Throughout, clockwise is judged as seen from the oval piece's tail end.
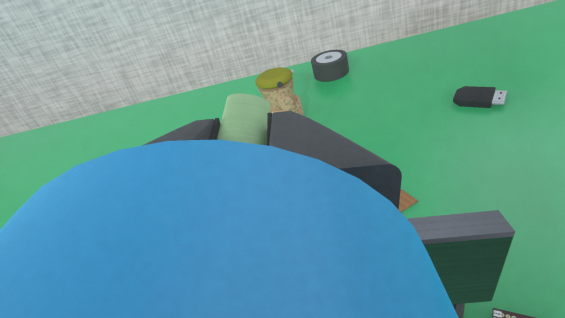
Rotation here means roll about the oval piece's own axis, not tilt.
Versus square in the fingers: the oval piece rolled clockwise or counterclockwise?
clockwise
